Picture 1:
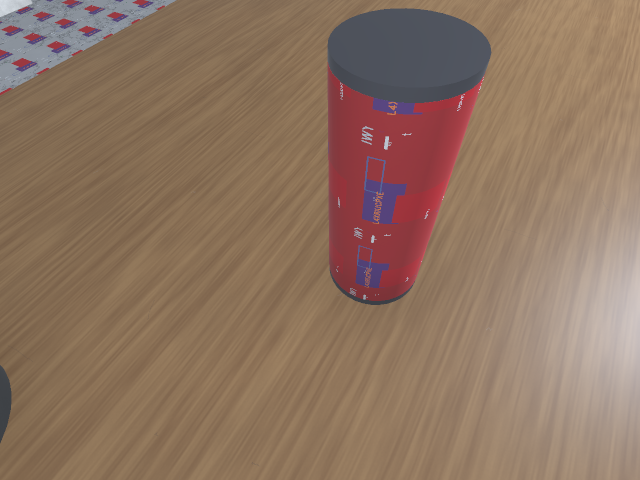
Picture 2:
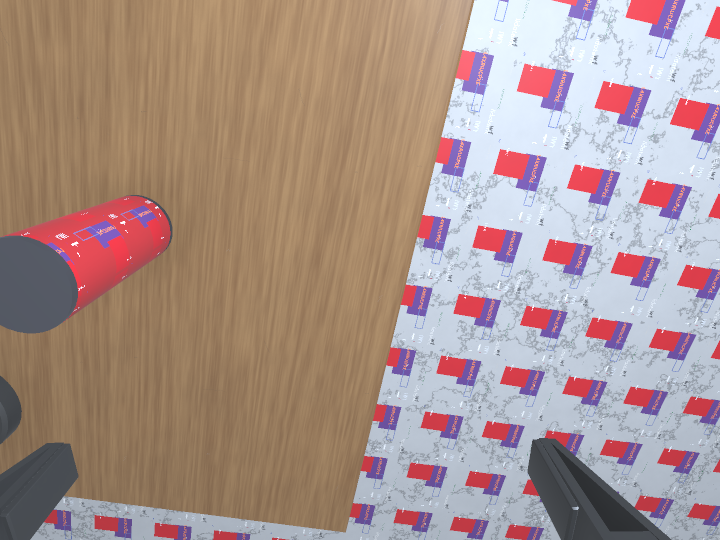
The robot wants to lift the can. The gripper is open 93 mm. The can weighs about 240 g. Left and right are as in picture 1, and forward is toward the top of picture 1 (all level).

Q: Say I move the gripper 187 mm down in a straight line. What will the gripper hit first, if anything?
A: Nothing
